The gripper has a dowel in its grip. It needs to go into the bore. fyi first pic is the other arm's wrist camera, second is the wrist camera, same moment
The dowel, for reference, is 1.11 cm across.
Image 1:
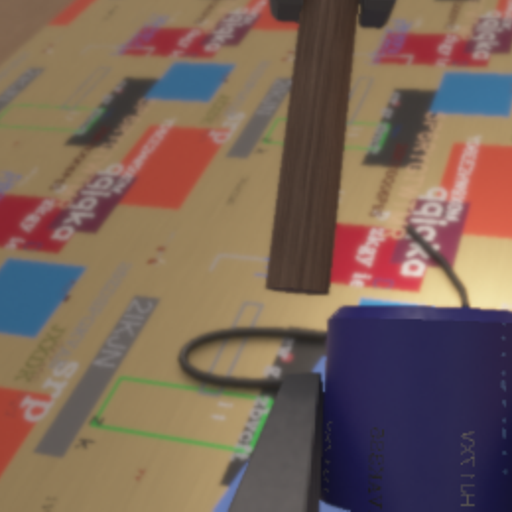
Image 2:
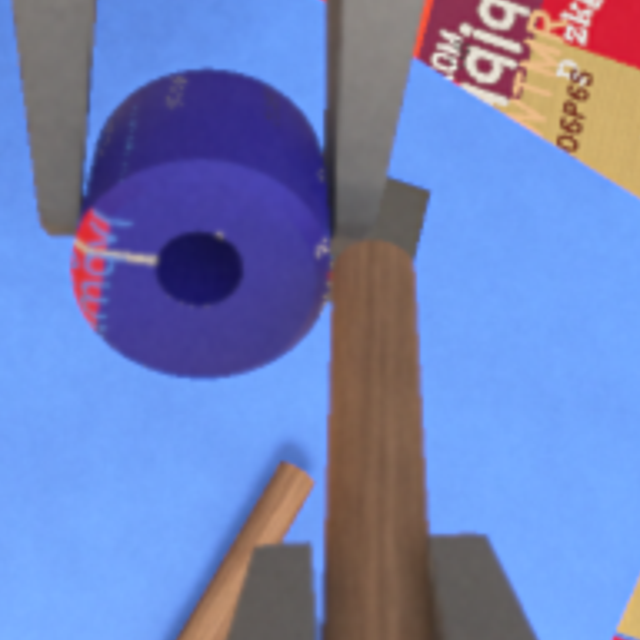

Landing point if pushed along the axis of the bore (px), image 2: (372, 266)
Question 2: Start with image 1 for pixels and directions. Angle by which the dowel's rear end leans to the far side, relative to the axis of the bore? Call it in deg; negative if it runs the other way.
2.4
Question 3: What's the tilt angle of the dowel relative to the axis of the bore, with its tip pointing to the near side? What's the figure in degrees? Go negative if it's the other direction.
2.4
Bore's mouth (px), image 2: (199, 269)
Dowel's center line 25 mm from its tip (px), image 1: (313, 149)
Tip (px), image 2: (373, 275)
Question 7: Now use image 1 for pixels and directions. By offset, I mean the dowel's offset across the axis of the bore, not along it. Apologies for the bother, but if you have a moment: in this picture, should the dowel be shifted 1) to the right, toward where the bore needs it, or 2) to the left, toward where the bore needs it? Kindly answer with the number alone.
1
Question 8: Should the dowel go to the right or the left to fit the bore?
It should go to the right.
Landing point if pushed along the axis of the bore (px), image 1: (296, 304)
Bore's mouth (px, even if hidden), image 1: (431, 308)
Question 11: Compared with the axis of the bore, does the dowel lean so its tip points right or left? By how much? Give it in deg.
3.1 degrees left
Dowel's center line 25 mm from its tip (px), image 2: (375, 399)
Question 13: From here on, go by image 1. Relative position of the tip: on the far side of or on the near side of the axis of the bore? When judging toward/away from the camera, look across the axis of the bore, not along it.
Near side
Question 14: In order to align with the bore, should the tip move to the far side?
Yes
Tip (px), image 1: (297, 291)
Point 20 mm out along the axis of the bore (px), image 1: (432, 192)
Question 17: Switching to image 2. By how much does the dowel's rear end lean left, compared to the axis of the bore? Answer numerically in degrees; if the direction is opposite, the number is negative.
3.3
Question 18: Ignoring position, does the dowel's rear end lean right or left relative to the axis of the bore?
Left
